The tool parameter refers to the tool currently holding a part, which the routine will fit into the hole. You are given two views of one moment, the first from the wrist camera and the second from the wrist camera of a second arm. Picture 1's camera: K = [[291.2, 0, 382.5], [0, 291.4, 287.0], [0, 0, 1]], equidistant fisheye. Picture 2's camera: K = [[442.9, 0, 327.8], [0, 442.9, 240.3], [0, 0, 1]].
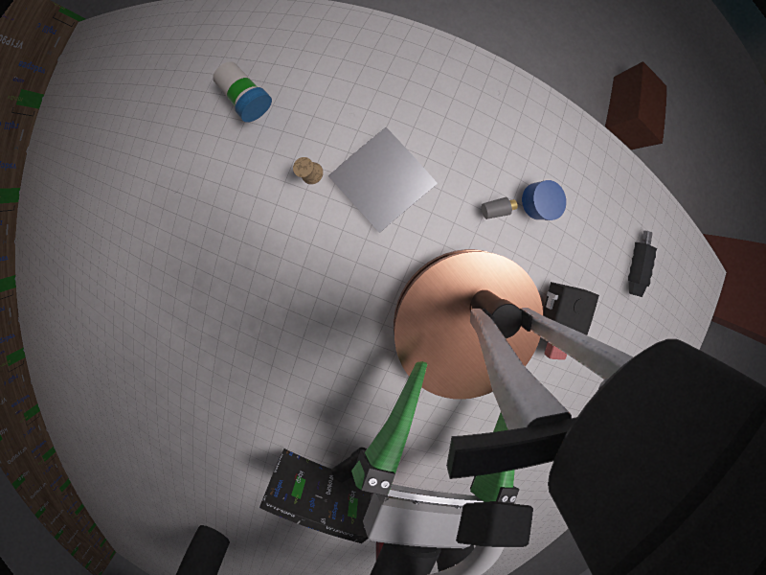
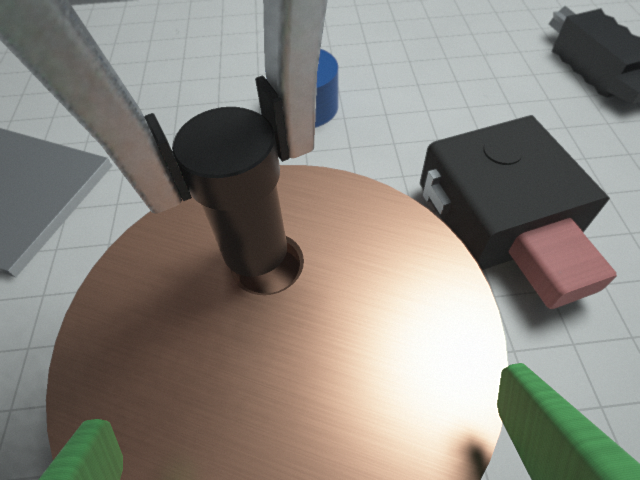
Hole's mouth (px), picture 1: (483, 306)
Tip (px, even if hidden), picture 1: (482, 301)
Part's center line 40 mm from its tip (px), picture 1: (503, 318)
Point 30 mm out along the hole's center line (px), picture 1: (498, 319)
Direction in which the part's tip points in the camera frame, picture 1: [0.00, -0.22, 0.98]
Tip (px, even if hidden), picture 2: (255, 252)
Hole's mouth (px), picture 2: (267, 262)
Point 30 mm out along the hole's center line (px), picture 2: (250, 199)
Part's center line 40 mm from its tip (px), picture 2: (228, 157)
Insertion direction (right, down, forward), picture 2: [0.02, 0.56, 0.83]
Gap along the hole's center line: 2 mm
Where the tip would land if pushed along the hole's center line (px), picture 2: (256, 254)
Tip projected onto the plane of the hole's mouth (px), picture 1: (482, 301)
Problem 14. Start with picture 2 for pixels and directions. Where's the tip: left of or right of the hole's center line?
Left
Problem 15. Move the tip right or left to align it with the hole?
Right
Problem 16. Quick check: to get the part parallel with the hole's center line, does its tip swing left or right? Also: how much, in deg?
0°
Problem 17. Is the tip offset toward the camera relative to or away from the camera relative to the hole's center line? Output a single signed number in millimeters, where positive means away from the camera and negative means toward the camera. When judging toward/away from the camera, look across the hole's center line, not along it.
4
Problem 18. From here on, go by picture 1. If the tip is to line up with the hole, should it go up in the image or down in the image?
Down
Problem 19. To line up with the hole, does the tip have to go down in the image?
Yes
